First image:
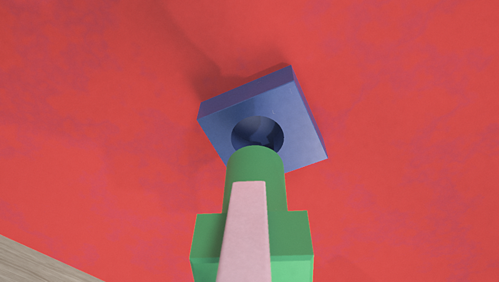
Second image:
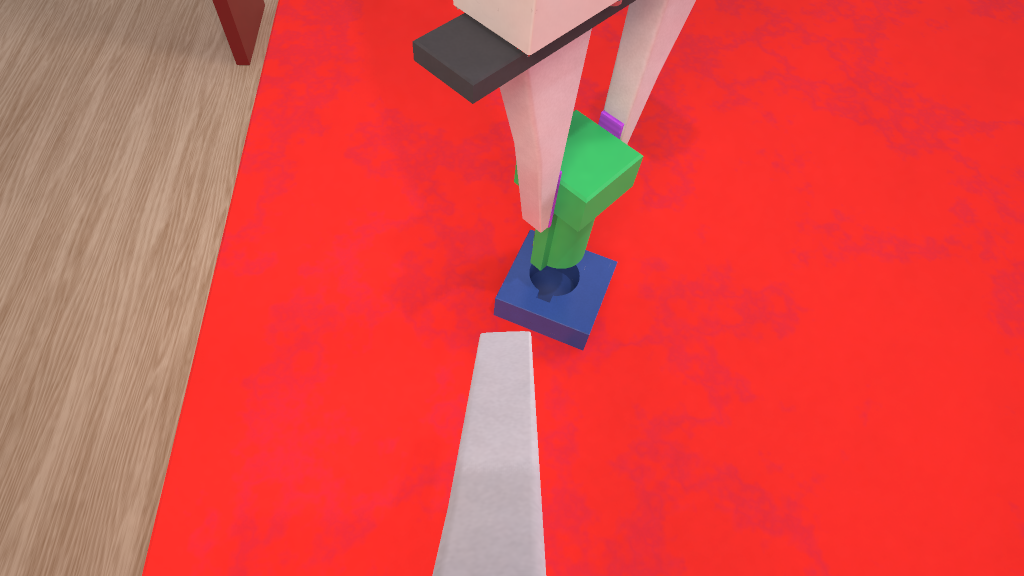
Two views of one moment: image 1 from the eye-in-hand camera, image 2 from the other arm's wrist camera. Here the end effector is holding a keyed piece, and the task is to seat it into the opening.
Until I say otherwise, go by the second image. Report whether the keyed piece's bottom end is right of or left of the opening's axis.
Left
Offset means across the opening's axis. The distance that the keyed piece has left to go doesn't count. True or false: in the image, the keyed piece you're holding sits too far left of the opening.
True
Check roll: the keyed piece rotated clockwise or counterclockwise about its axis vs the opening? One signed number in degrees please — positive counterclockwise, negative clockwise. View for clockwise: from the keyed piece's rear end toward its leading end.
-21.6
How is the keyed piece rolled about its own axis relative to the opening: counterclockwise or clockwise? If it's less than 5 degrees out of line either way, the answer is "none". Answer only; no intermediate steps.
Clockwise
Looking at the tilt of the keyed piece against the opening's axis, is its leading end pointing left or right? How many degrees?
0.0 degrees
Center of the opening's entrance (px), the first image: (257, 138)
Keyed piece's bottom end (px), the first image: (255, 168)
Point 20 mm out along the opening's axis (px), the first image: (257, 165)
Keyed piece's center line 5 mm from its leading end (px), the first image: (255, 176)
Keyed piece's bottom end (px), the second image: (558, 246)
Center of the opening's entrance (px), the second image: (554, 274)
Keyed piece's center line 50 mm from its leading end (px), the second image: (577, 169)
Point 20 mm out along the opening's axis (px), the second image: (560, 249)
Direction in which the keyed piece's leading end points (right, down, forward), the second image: [-0.07, 0.53, 0.85]
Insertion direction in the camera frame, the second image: [-0.07, 0.53, 0.85]
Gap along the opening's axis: 21.7 mm
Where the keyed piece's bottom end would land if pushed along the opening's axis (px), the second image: (552, 273)
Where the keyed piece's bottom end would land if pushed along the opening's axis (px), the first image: (255, 139)
